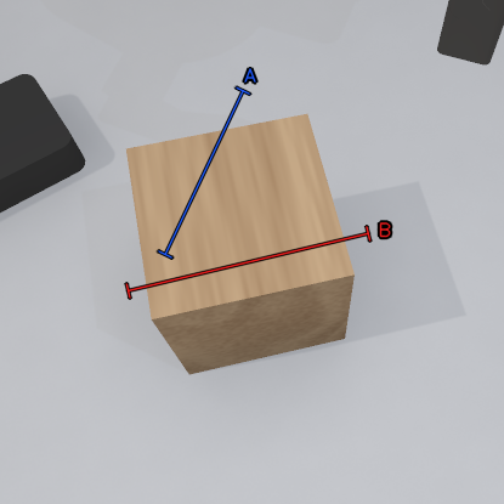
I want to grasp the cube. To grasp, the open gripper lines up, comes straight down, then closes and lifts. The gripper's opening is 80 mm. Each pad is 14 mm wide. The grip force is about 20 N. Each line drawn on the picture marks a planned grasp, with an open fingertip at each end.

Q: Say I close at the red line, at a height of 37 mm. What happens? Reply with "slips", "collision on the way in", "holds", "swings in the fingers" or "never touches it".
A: holds
